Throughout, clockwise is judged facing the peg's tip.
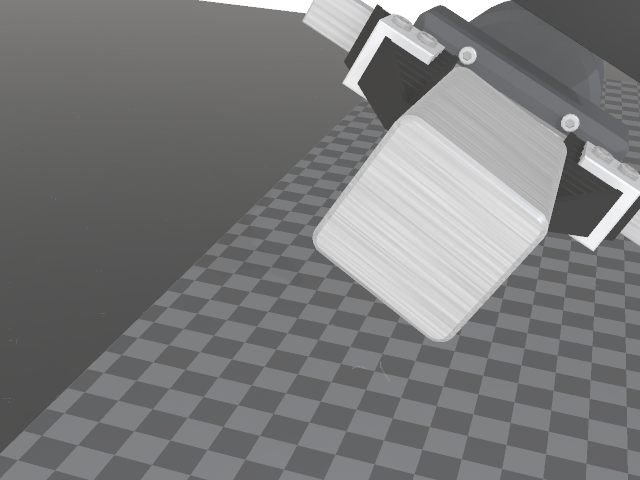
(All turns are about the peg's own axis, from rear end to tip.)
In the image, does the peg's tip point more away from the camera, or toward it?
Toward
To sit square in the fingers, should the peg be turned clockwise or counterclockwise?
Counterclockwise
